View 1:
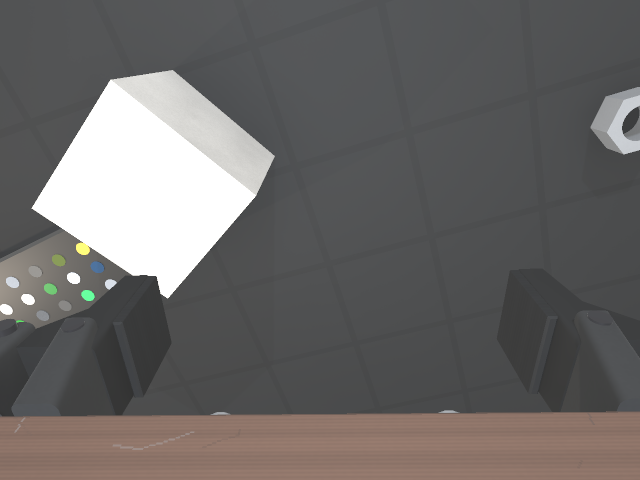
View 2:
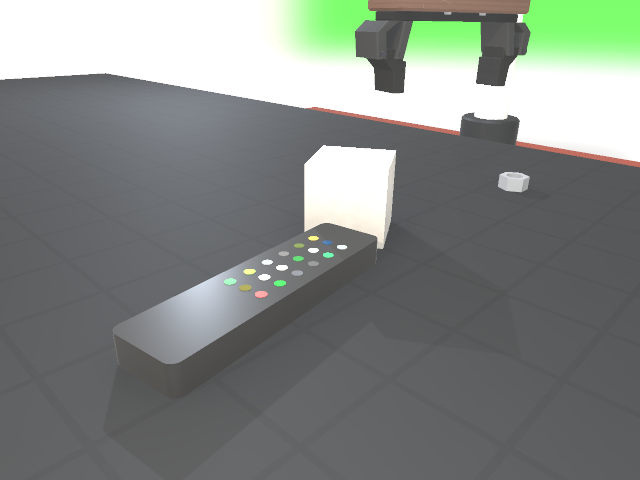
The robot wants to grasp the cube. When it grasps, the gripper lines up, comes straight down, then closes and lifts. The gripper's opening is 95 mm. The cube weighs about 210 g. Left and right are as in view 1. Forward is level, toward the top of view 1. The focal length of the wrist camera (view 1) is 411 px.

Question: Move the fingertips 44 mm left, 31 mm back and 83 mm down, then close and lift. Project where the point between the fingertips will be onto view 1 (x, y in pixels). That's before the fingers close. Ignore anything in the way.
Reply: (241, 261)

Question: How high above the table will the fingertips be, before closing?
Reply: 28 mm

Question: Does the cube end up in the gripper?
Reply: No

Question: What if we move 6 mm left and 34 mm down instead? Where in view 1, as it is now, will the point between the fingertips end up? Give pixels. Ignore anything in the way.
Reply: (312, 252)

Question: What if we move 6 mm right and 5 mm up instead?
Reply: (354, 320)

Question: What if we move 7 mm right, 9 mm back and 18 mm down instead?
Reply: (351, 298)

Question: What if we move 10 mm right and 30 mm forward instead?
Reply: (373, 208)
